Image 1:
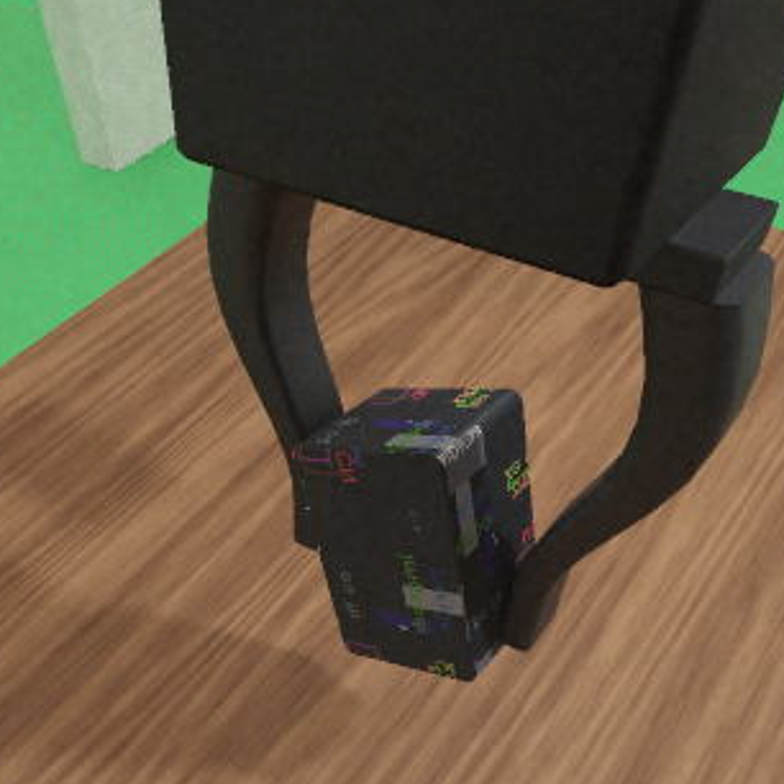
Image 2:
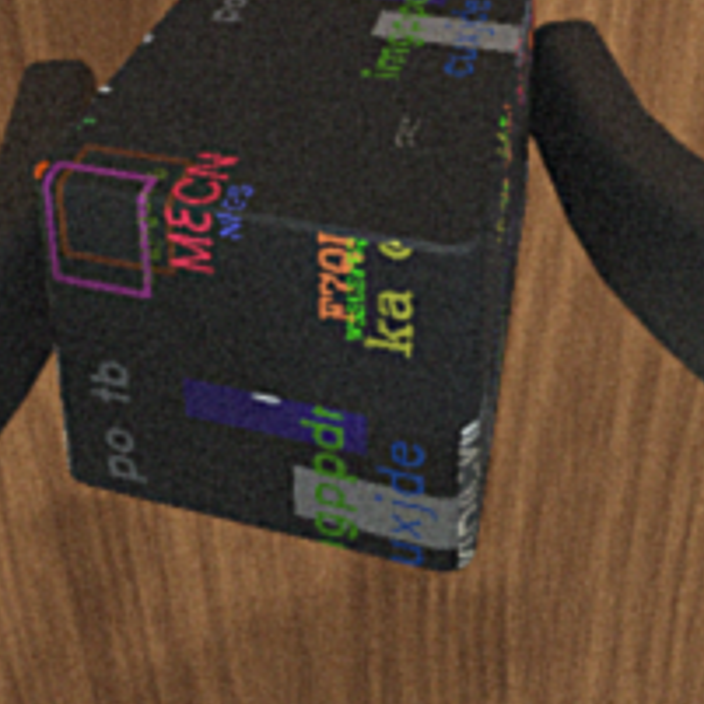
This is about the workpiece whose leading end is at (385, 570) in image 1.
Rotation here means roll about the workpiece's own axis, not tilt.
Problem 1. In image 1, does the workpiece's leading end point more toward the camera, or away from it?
toward
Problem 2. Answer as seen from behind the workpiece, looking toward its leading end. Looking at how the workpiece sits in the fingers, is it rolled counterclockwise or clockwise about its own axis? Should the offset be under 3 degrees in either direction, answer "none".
clockwise
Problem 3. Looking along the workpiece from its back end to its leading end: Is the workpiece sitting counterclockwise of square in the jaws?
no
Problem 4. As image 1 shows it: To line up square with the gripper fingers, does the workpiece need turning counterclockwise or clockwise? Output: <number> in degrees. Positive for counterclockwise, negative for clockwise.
-20
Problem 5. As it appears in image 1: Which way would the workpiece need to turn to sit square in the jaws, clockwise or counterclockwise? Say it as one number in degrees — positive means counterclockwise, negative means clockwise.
-20
